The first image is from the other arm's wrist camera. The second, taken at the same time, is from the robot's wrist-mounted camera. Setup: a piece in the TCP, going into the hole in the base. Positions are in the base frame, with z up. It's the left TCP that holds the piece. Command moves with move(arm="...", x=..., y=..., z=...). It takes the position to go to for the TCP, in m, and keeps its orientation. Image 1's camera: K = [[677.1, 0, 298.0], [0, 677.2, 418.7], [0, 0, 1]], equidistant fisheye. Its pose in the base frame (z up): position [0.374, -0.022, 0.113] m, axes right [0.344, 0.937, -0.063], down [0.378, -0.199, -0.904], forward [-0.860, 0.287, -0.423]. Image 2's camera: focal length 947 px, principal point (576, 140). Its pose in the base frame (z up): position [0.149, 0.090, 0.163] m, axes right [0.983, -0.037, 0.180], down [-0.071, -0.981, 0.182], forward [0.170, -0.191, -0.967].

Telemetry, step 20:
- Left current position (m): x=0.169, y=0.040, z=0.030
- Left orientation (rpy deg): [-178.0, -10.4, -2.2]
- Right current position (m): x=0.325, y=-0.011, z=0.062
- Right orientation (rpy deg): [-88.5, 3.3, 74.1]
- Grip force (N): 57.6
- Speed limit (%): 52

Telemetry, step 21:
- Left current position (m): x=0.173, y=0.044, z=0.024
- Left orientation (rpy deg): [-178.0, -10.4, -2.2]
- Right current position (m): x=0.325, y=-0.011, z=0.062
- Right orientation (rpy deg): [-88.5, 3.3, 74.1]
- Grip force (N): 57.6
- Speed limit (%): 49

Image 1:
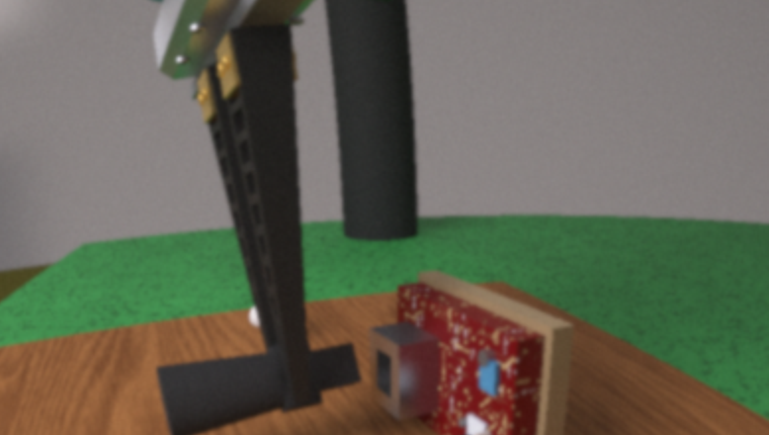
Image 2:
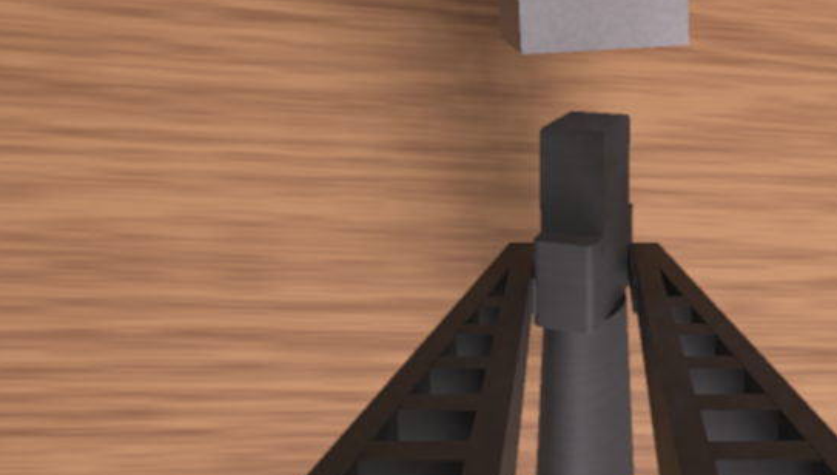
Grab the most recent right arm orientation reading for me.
[-88.5, 3.3, 74.1]
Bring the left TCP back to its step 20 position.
move(arm="left", x=0.169, y=0.040, z=0.030)
